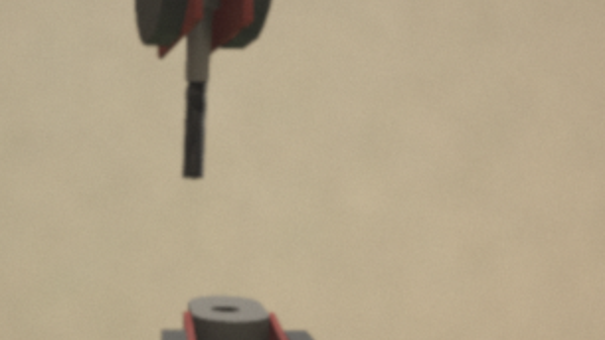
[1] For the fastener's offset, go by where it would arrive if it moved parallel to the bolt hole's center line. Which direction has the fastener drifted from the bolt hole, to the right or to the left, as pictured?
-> It has drifted to the left.
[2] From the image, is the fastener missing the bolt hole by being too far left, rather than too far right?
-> Yes
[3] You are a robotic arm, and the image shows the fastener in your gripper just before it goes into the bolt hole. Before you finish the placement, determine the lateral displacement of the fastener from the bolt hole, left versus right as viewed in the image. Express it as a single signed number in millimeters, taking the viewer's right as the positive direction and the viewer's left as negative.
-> -6.0 mm
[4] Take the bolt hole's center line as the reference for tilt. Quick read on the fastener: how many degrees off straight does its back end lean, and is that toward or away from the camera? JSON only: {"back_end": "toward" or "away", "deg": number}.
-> {"back_end": "toward", "deg": 10}
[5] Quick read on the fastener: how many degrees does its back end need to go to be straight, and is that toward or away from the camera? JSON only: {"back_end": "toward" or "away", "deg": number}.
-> {"back_end": "away", "deg": 10}
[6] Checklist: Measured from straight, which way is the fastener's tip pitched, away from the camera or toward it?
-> The tip is pitched 10° away from the camera.
